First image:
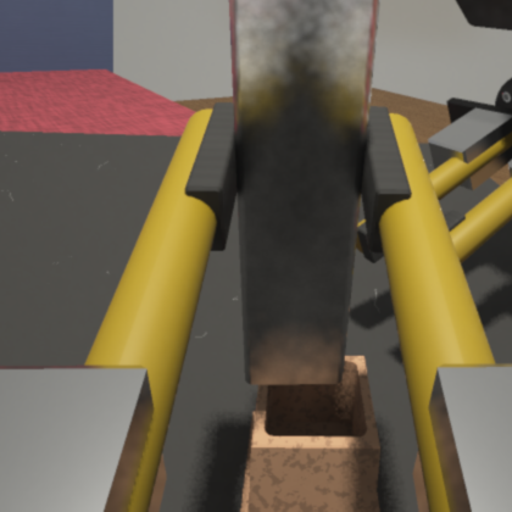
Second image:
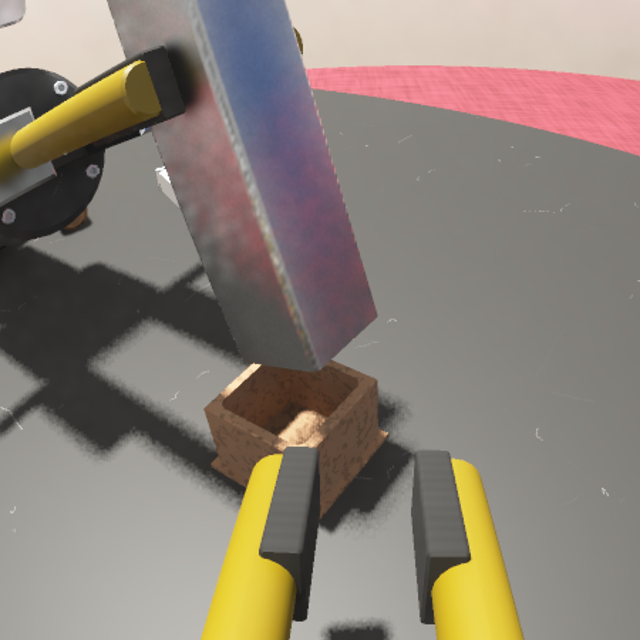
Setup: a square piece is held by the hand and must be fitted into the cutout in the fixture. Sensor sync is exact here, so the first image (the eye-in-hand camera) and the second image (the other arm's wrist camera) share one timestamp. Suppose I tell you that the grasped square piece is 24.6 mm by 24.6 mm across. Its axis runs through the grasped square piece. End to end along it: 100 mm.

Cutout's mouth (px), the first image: (314, 394)
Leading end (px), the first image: (295, 338)
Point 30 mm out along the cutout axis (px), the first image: (321, 291)
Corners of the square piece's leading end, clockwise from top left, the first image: (254, 298), (338, 299), (343, 384), (243, 384)
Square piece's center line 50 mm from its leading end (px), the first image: (299, 191)
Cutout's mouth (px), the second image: (290, 392)
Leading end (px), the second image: (309, 337)
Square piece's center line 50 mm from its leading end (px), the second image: (237, 130)
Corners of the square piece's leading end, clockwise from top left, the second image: (239, 361), (303, 308), (381, 313), (317, 373)
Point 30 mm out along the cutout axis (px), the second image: (275, 292)
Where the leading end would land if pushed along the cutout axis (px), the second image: (314, 382)
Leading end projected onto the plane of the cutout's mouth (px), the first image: (292, 386)

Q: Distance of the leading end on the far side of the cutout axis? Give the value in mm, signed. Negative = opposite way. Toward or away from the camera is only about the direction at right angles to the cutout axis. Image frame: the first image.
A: 3

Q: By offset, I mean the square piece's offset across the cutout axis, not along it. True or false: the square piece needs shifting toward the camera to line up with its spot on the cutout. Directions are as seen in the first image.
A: True

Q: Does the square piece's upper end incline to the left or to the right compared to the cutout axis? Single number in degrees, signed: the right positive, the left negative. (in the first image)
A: -1

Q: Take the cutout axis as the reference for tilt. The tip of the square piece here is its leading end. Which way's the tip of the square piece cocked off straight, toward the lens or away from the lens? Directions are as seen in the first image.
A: Away

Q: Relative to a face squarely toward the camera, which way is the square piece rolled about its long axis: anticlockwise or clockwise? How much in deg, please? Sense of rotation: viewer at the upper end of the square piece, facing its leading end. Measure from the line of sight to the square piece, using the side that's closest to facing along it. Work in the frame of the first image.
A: 0 degrees

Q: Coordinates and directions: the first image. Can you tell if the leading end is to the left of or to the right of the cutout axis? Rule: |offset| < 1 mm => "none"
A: Left

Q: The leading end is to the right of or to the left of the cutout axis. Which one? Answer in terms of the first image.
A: Left

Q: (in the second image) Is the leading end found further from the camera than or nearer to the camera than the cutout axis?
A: Further

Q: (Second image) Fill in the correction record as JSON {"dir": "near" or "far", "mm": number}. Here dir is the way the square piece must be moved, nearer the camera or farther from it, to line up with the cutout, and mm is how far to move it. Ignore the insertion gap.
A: {"dir": "near", "mm": 2}
